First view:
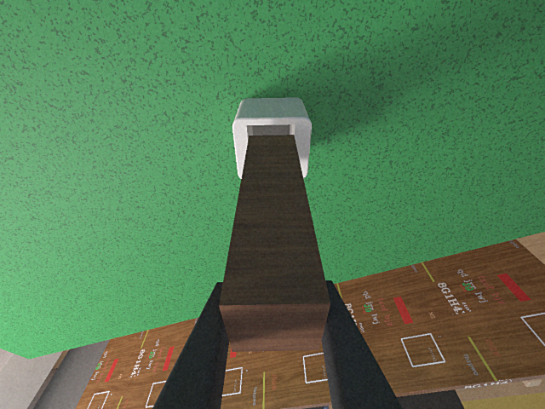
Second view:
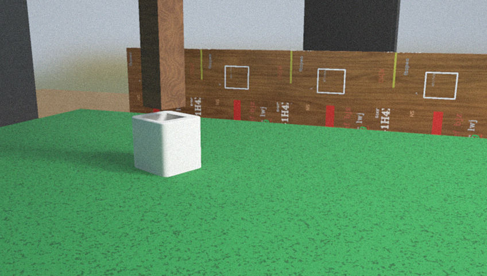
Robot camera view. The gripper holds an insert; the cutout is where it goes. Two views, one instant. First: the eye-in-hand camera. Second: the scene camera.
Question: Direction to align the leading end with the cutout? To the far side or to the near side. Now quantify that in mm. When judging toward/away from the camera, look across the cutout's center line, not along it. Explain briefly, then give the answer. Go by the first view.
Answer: The first view: leading end at (271, 155), cutout at (271, 147)
The second view: leading end at (164, 106), cutout at (163, 117)
Let g be the gap along the axis, d the offset away from the first view's camera, and s the offset to the right in the first view
s ≈ 0.4 mm
In the first view it looks 6.6 mm out along the axis: 0.41 g + 0.91 d = 6.6
In the second view it looks 12.5 mm out along the axis: 0.98 g + 0.11 d + 0.14 s = 12.5
Solving: g = 12.5 mm, d = 1.6 mm
Final answer: 1.6 mm to the near side
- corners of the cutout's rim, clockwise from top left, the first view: (246, 125), (295, 124), (293, 167), (250, 168)
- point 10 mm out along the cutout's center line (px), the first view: (271, 152)
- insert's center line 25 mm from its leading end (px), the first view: (272, 171)
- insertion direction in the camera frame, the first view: [-0.01, -0.61, 0.79]
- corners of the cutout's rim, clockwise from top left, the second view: (140, 117), (166, 112), (187, 116), (160, 121)
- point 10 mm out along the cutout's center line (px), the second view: (163, 108)
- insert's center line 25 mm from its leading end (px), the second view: (163, 85)
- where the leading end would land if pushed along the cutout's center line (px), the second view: (164, 116)
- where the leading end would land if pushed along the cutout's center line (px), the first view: (271, 149)
